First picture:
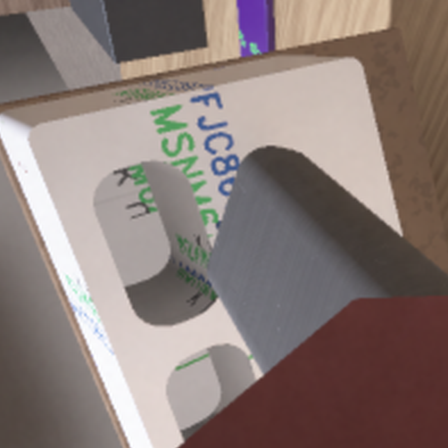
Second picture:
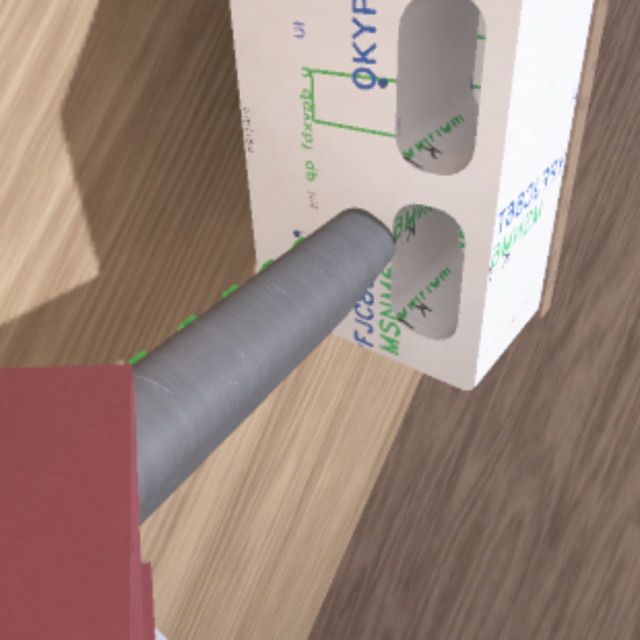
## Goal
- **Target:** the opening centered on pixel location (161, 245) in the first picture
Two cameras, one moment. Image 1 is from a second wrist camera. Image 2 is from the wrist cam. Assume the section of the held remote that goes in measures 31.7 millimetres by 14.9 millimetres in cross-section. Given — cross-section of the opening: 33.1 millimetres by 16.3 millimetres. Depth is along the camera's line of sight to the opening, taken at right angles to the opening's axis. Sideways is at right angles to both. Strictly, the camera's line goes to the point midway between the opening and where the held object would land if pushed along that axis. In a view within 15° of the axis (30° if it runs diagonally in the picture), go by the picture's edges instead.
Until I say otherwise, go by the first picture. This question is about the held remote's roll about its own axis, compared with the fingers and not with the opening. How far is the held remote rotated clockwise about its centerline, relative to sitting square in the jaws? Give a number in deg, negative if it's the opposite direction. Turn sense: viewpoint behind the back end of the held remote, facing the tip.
29
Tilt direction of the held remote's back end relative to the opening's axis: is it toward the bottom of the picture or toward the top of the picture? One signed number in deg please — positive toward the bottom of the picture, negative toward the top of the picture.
11
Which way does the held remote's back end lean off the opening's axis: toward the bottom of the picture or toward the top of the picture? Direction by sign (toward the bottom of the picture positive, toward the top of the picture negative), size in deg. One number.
11
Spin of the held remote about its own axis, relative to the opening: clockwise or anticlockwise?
clockwise
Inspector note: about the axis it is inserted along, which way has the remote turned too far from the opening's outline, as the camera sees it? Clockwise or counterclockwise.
clockwise
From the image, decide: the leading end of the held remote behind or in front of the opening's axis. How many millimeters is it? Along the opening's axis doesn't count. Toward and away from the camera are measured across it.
behind, 11 mm
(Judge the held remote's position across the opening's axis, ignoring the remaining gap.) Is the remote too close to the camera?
No.
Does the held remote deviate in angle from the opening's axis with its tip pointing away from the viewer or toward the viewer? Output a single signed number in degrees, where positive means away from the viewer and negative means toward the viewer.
0
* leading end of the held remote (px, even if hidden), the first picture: [260, 219]
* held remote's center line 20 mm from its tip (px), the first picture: [291, 256]
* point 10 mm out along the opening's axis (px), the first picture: [178, 255]
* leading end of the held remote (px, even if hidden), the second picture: [342, 267]
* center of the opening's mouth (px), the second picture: [425, 275]
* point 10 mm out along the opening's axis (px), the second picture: [401, 297]
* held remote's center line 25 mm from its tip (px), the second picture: [287, 316]
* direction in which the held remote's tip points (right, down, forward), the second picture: [0.57, -0.38, 0.73]
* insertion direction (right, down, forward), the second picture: [0.68, -0.45, 0.58]
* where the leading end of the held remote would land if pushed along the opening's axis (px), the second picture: [359, 254]
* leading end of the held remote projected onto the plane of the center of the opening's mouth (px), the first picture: [248, 214]
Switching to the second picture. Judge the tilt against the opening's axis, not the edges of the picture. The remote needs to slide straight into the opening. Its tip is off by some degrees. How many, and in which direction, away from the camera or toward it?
11 degrees, away from the camera.
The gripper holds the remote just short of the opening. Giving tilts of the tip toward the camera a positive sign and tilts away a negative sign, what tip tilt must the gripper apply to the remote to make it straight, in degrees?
+11°
